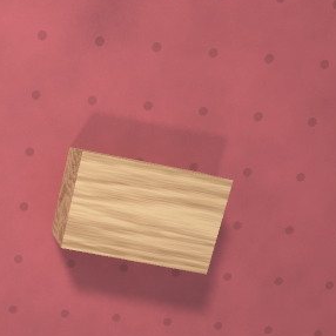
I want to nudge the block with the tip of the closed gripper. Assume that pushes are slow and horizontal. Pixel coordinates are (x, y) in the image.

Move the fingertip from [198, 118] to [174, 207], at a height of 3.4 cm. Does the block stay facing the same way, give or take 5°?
No
